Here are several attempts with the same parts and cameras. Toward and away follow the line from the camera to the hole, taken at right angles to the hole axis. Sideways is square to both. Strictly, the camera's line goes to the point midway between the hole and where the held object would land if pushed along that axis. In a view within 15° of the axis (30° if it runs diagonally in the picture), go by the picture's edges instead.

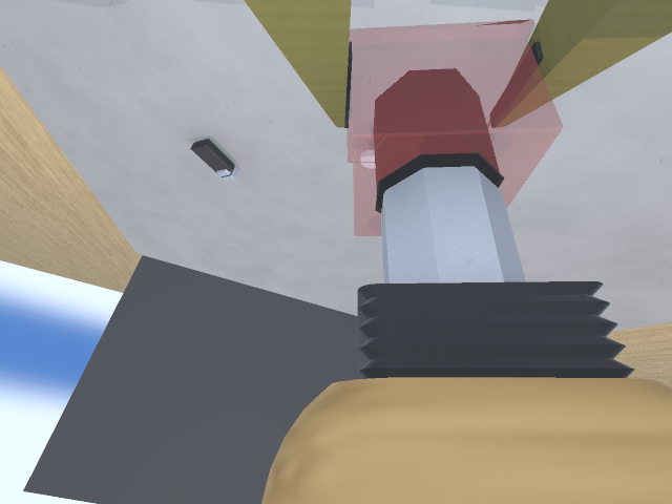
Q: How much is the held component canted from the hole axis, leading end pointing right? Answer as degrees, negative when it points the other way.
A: 0
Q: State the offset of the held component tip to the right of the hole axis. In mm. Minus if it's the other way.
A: 0
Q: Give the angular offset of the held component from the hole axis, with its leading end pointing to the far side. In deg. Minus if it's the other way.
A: 0

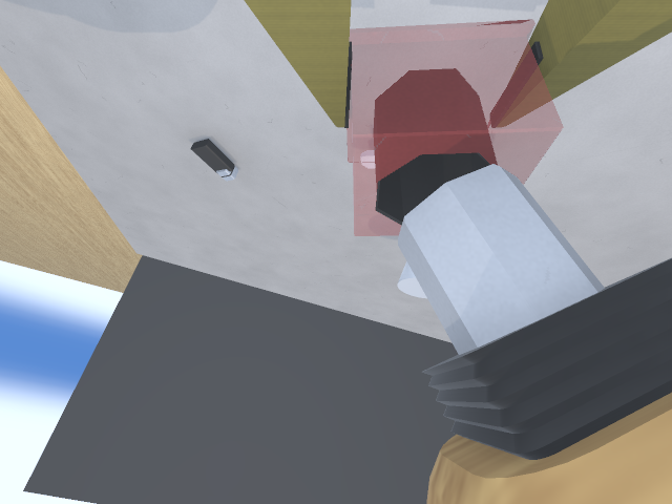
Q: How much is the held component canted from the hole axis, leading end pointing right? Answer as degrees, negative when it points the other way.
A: -21
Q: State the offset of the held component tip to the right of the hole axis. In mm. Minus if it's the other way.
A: 3
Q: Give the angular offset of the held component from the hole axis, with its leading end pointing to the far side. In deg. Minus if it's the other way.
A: -11

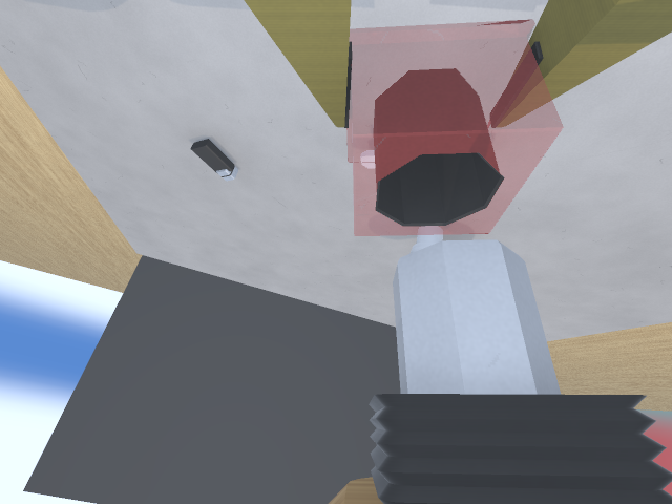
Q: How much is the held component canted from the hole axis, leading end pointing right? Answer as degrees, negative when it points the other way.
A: 0
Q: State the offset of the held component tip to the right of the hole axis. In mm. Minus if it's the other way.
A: 1
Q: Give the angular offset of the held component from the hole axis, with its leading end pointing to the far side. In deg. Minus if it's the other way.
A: 0

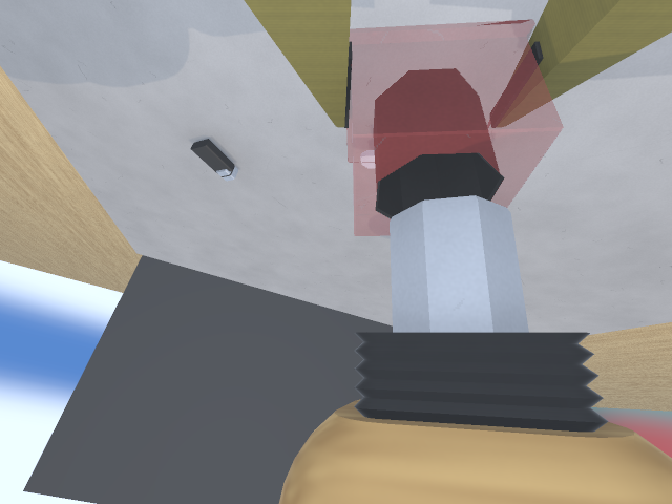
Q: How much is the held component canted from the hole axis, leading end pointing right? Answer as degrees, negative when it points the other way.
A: 4
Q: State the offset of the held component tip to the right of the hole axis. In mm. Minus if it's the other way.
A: 1
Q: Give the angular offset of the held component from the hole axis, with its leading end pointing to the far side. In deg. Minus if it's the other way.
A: -8
